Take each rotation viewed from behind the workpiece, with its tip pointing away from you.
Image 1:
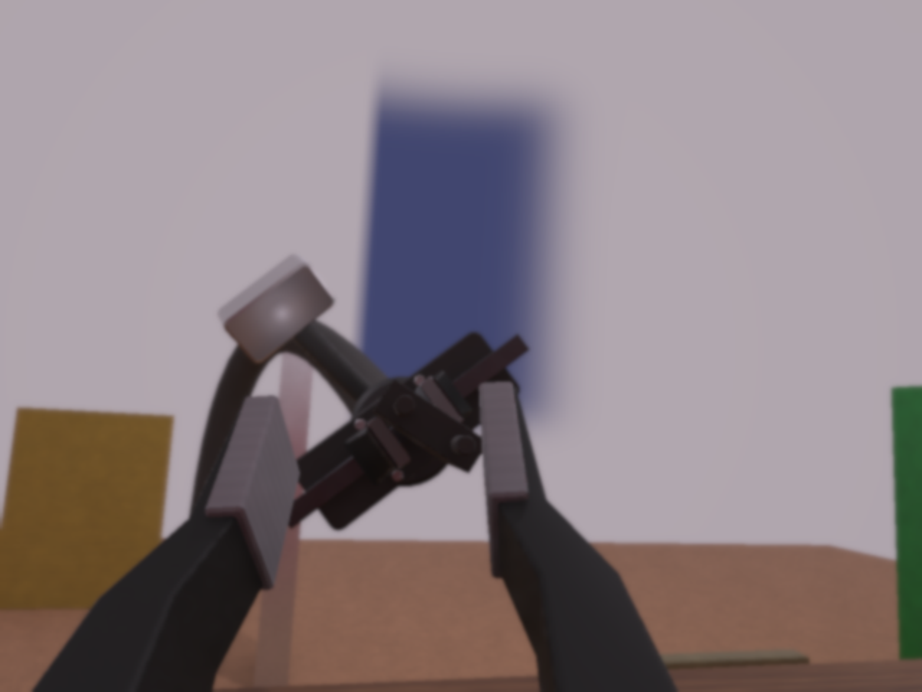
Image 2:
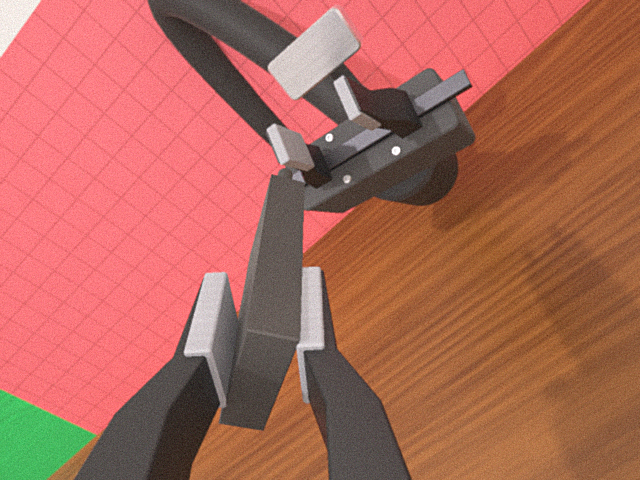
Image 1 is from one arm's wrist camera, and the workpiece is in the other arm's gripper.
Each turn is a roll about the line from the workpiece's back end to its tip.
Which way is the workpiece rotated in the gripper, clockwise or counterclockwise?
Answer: clockwise
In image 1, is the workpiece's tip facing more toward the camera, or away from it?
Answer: toward
